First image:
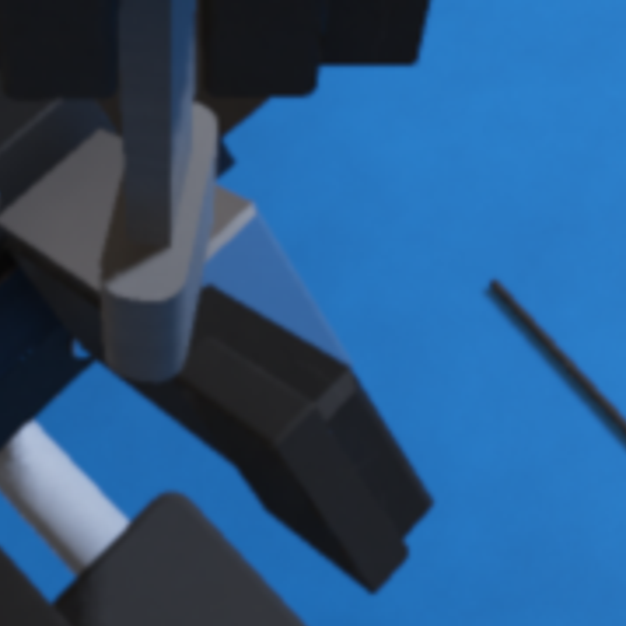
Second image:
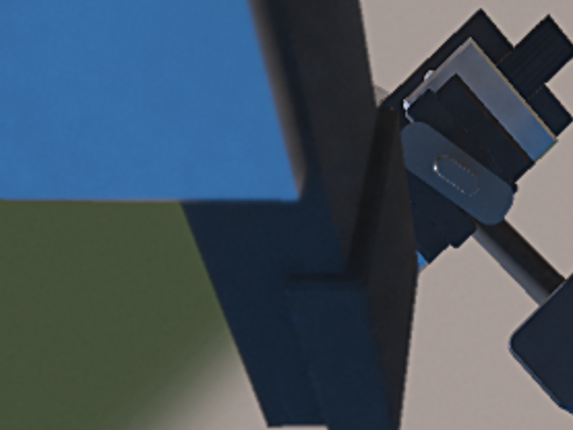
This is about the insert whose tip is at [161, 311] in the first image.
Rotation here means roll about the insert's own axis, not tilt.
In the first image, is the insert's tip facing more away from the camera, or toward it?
away

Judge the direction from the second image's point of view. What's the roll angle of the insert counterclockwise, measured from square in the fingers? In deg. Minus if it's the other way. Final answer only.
+11.5
